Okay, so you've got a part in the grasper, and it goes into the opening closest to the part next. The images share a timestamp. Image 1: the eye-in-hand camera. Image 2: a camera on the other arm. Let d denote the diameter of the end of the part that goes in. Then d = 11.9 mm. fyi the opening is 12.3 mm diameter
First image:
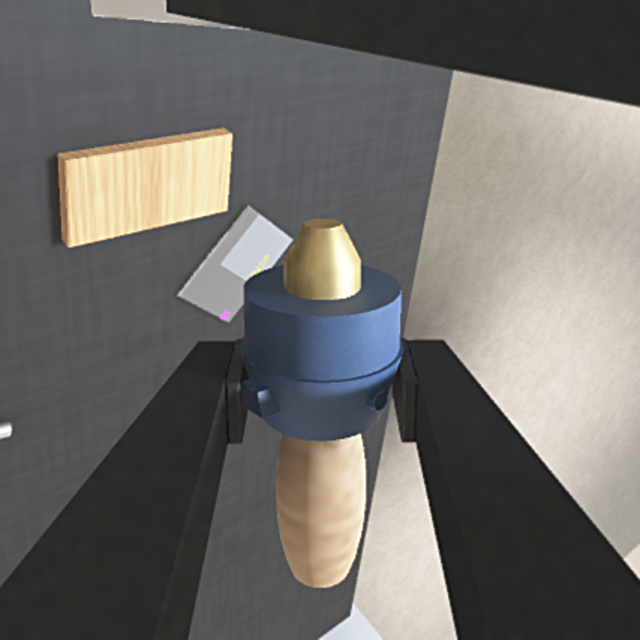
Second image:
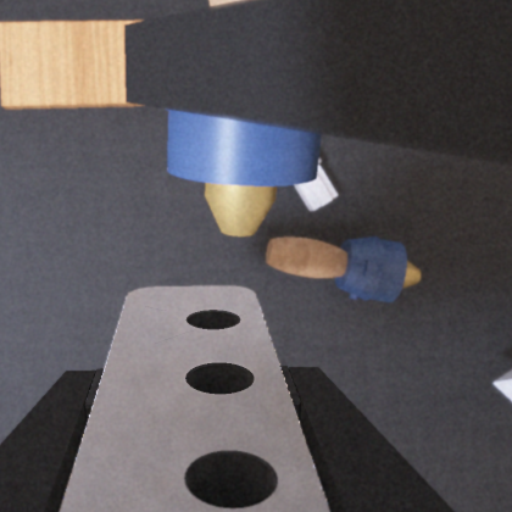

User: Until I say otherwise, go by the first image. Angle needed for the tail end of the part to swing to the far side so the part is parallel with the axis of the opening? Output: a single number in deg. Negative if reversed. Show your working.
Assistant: Tip at (322, 223)
50 mm back along its center line: (320, 507)
If it were straight, that would be at (323, 495)
The difference has a component of 12.4 px to the near side
At about 4.01 px/mm, that's 12.4 / 4.01 = 3.1 mm
Its tail end leans asin(3.1 / 50) = 4° that way, so its tip points to the far side
Answer: +4

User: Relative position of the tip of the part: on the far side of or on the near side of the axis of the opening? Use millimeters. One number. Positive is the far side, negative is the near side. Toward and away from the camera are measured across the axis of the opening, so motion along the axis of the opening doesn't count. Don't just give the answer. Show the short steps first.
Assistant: The first image: tip at (322, 223), opening at (322, 26)
The second image: tip at (238, 231), opening at (219, 377)
Let g be the gap along the axis, d the offset away from the first image's camera, and s the offset to the right in the first image
s ≈ 0.1 mm
In the first image it looks 29.2 mm out along the axis: 1.0 g - 0.06 d = 29.2
In the second image it looks 3.1 mm across the axis (right is positive): -0.7 d - 0.71 s = 3.1
Solving: g = 28.9 mm, d = -4.5 mm
Answer: -4.5

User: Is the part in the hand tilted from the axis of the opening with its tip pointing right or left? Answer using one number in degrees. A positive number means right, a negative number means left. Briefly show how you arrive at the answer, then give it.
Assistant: Tip at (322, 223)
50 mm back along its center line: (320, 507)
If it were straight, that would be at (323, 495)
The difference has a component of 2.6 px left
At about 5.82 px/mm, that's 2.6 / 5.82 = 0.4 mm
Its tail end leans asin(0.4 / 50) = 0° that way
Answer: 0

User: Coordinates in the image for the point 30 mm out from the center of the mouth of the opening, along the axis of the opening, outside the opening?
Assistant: (322, 220)

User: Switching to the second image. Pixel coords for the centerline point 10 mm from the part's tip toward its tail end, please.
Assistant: (241, 173)

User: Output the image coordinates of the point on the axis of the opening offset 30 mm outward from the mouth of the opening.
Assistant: (219, 221)

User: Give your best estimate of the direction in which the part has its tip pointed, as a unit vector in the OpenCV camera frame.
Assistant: [-0.04, 0.96, 0.29]

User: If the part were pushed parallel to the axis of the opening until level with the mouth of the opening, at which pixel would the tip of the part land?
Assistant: (237, 385)

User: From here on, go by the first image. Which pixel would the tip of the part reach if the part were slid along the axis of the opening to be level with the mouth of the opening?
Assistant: (322, 28)

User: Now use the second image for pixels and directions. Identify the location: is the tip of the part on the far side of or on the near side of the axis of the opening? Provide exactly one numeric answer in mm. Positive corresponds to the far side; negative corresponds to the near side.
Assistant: -3.2

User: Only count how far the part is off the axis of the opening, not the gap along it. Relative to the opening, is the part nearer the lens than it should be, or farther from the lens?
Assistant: Nearer
